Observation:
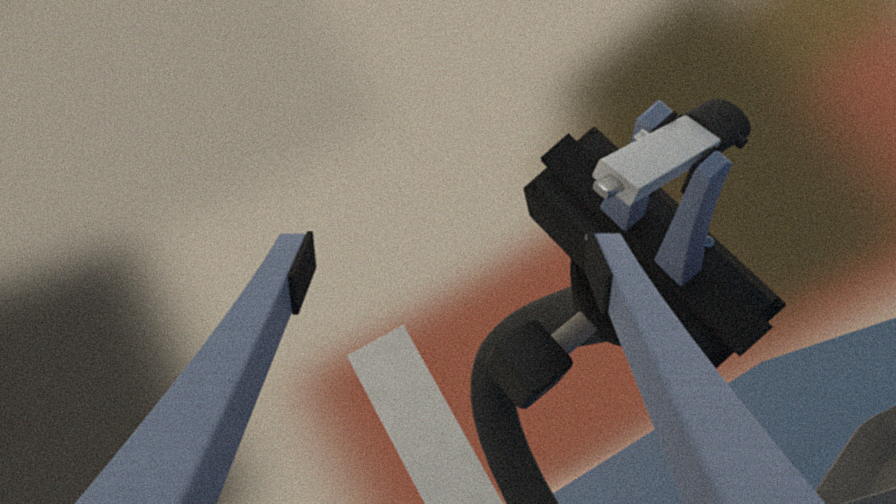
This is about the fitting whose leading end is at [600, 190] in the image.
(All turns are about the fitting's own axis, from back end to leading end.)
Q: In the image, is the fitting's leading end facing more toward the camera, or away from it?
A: Toward

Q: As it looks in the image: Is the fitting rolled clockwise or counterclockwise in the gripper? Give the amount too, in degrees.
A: 7° counterclockwise

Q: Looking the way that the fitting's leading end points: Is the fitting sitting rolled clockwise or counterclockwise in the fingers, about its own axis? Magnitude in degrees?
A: 7° clockwise

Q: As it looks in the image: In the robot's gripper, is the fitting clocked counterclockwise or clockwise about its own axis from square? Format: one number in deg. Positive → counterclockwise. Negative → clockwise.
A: 7

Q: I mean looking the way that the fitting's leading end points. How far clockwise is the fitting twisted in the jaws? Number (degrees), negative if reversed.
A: 7
